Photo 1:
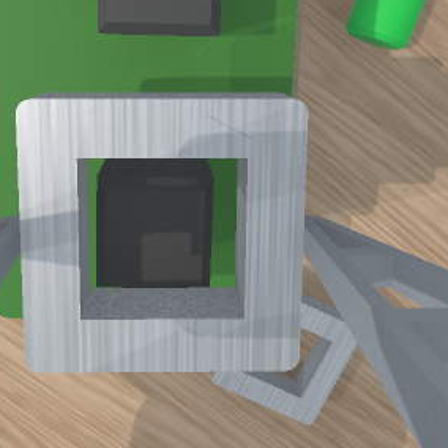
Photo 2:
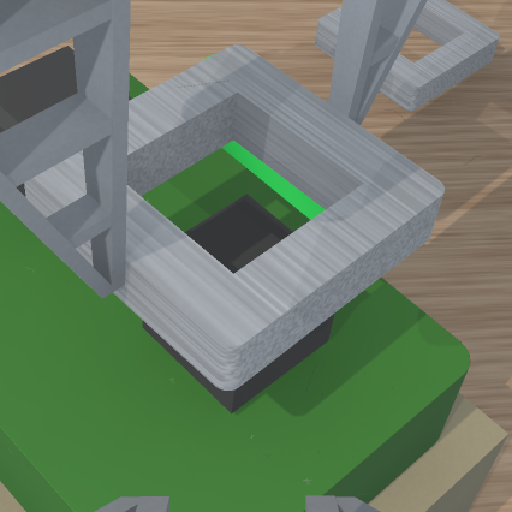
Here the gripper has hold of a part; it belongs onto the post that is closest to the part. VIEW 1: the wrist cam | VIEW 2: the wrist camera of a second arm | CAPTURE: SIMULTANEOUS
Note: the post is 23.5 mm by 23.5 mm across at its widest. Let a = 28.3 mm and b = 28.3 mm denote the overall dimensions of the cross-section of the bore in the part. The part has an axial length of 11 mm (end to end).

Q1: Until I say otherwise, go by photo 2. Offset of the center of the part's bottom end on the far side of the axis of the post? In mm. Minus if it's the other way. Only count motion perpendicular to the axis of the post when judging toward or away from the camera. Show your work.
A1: Photo 2: leading end at (231, 223), post at (244, 258)
Photo 1: leading end at (162, 217), post at (153, 237)
Let g be the gap along the axis, d the offset away from photo 2's camera, and s the offset to the right in photo 2
s ≈ -2.7 mm
In photo 2 it looks 5.4 mm out along the axis: 0.65 g + 0.76 d + 0.01 s = 5.4
In photo 1 it looks -3.8 mm out along the axis: 0.39 g - 0.65 d + 0.65 s = -3.8
Solving: g = 2.7 mm, d = 4.8 mm
Final answer: 4.8

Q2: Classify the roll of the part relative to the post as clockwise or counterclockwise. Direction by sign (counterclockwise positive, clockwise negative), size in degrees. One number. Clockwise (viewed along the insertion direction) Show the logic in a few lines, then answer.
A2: Across its leading end, its midline runs from (135, 146) to (339, 310)
Matched to the post, that would run from (138, 144) to (336, 312)
So it's rolled about 1° counterclockwise
Final answer: 1

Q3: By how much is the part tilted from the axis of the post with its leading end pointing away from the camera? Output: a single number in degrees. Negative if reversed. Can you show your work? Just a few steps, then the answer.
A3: If it were straight, the part would be seen about 43° from end-on
It's seen about 43° from end-on
Its back end leans 43 - 43 = 0°
Final answer: 0
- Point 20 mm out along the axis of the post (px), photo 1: (150, 288)
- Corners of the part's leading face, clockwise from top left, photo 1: (33, 92), (291, 92), (283, 334), (41, 335)
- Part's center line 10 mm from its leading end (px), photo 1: (162, 238)
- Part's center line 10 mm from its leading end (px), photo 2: (235, 179)
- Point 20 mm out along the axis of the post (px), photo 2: (254, 170)
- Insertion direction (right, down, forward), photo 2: [-0.08, 0.65, 0.76]
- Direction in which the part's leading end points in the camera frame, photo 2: [-0.08, 0.65, 0.75]
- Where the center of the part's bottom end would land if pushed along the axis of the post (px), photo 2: (230, 234)
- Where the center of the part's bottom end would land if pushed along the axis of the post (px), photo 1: (162, 212)

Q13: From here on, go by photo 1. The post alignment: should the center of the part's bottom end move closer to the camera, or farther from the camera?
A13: Farther

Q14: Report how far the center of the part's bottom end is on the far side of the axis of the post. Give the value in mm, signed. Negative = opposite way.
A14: -5.2
